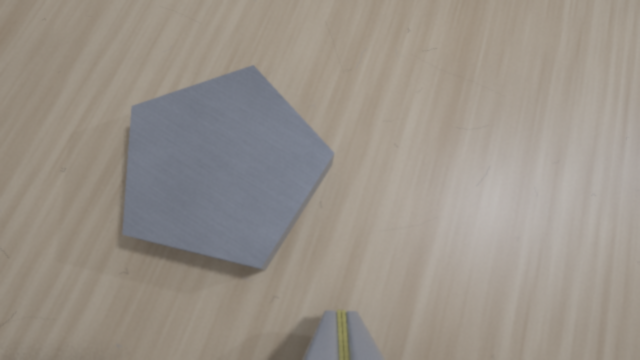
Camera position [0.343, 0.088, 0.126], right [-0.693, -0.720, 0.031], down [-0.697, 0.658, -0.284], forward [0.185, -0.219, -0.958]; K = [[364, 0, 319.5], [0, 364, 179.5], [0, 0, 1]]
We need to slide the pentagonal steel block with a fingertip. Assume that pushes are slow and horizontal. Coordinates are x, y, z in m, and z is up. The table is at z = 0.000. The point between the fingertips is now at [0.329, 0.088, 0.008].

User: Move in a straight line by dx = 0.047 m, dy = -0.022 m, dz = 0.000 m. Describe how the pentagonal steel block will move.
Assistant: It slides, and turns counterclockwise by about 15° (seen from above).

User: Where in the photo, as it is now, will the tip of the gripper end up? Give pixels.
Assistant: [290, 167]
